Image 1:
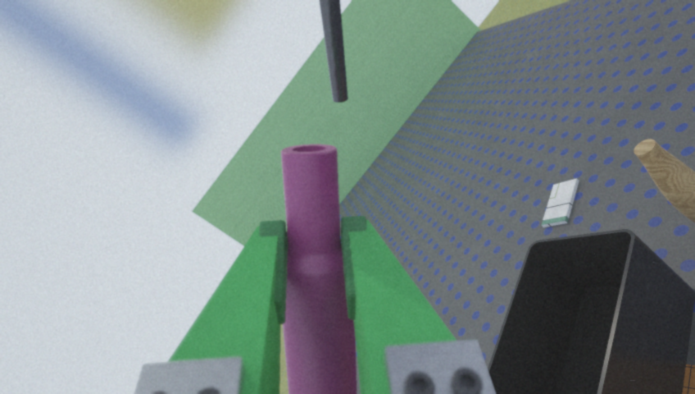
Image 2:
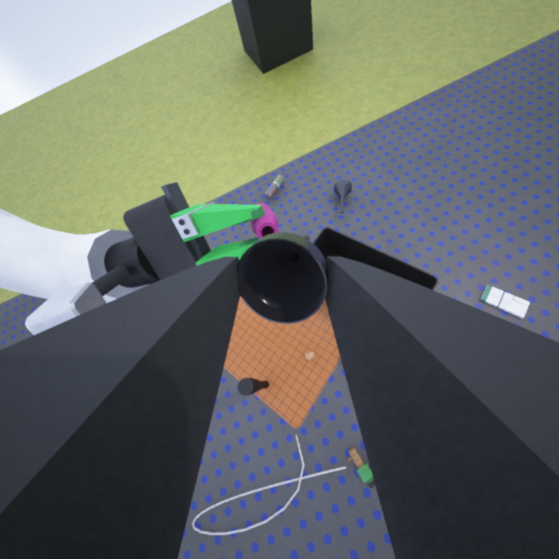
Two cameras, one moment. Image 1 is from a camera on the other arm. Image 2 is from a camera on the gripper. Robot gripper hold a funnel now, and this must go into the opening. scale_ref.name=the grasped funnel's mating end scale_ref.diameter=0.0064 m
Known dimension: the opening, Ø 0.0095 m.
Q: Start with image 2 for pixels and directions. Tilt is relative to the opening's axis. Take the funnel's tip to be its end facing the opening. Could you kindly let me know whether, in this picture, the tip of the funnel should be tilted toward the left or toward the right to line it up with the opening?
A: The tip should be tilted toward the left.
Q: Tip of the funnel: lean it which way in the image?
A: Left
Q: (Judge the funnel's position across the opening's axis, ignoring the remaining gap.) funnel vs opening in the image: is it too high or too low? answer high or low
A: low
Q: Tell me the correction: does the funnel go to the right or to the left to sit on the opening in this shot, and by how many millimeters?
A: To the left, 25 millimeters
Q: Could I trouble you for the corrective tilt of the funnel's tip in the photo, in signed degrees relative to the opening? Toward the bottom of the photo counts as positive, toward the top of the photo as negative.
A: +1.9°
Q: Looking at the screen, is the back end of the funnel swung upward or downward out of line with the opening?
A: downward
